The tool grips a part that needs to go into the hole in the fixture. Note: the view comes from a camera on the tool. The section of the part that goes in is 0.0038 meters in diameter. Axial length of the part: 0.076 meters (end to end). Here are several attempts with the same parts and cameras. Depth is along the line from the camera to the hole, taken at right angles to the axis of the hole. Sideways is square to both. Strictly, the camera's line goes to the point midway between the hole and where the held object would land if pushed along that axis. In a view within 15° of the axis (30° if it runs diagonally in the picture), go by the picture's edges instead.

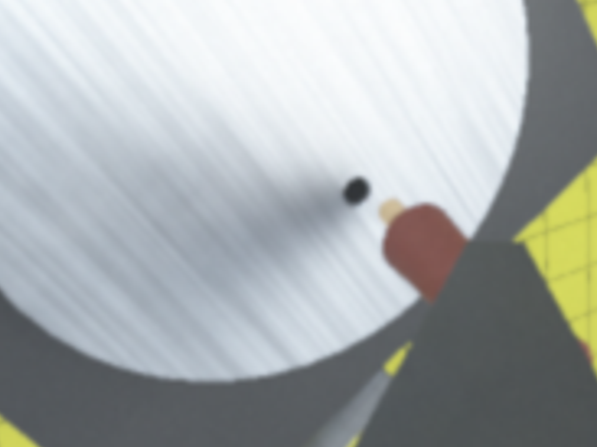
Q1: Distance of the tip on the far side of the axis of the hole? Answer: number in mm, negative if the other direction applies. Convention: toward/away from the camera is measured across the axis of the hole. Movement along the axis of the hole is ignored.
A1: 2
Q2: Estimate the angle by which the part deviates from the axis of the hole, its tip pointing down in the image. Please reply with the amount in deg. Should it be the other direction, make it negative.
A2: -9
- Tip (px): (390, 209)

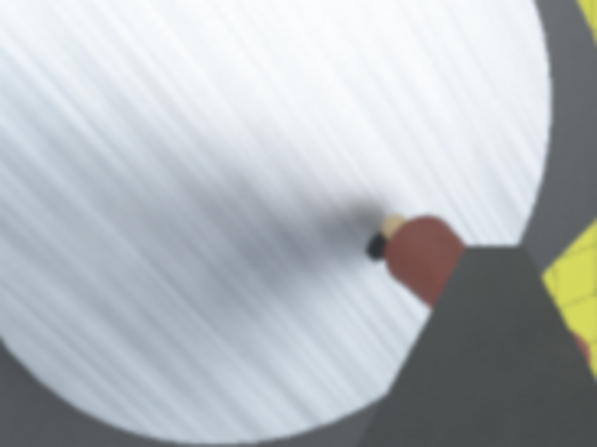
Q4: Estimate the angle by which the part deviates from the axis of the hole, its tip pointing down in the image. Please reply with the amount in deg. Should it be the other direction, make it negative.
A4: -7
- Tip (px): (394, 225)

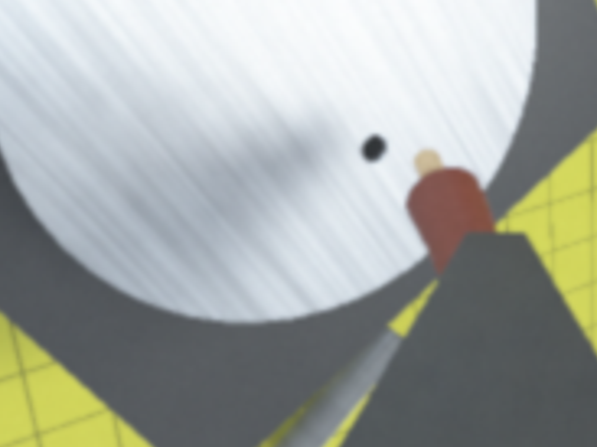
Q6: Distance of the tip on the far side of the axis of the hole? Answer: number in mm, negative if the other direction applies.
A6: -2
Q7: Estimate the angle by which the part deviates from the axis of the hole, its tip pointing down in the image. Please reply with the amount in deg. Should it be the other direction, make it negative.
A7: -24
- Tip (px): (426, 158)

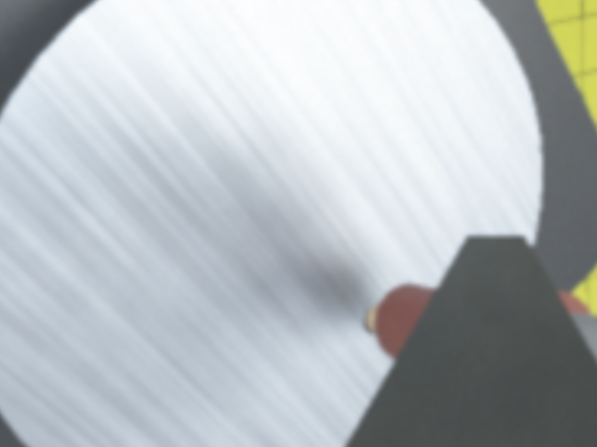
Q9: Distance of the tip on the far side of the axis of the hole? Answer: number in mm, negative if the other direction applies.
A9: -2
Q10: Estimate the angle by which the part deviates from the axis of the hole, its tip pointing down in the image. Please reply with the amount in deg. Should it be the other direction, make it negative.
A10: 14
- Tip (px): (378, 318)

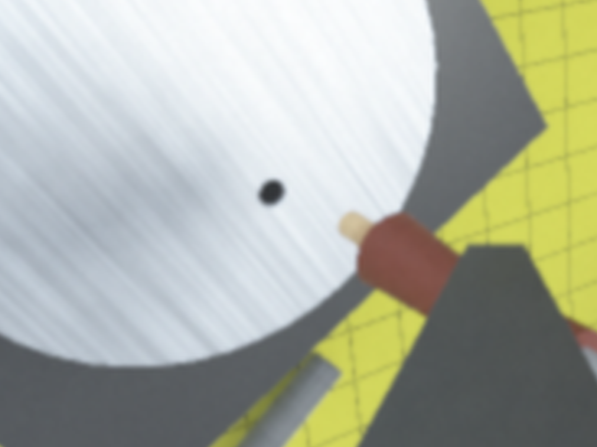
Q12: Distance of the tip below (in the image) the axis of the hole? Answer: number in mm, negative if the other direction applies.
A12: -3
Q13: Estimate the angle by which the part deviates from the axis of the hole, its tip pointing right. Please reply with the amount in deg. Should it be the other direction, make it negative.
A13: -9
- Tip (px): (348, 223)

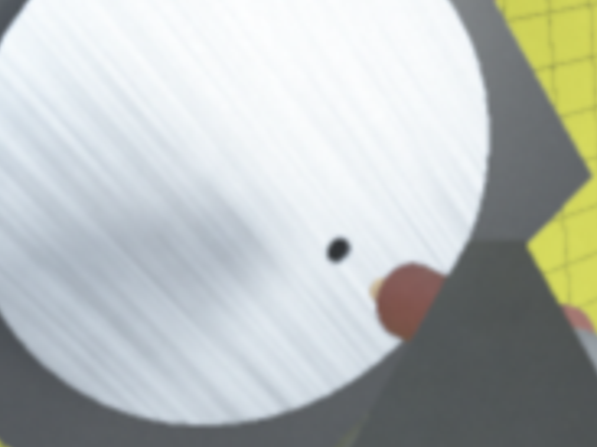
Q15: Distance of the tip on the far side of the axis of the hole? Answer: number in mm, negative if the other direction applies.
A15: -3
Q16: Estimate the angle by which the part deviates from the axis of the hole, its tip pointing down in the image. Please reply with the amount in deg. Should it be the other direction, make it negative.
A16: 6
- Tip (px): (380, 290)

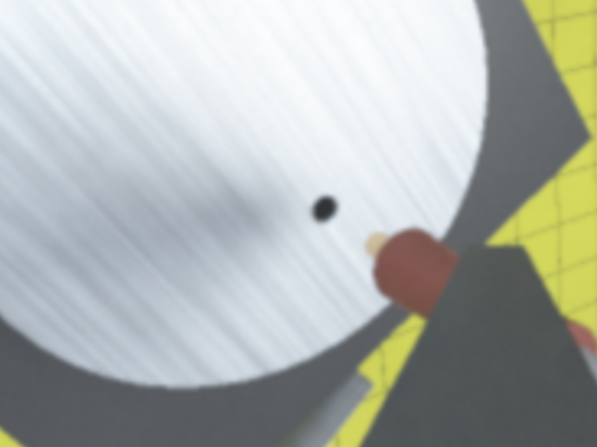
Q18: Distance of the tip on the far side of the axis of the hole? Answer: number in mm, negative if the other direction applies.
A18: 0
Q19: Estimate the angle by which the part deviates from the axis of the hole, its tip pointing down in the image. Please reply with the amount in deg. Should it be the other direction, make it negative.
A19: 0
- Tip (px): (376, 243)

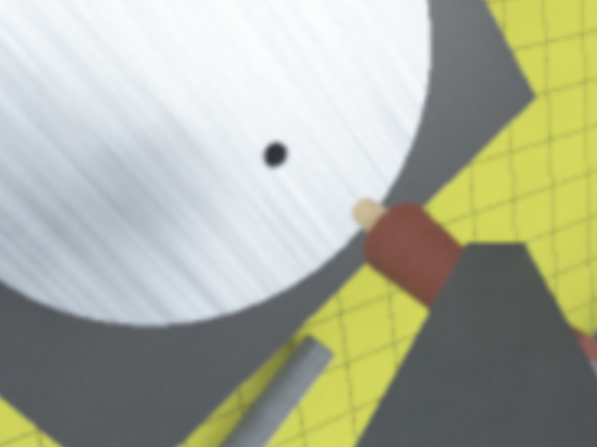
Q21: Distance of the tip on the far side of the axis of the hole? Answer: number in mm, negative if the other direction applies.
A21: 0
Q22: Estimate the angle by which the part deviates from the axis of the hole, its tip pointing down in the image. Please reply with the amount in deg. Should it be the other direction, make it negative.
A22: -8
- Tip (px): (362, 209)
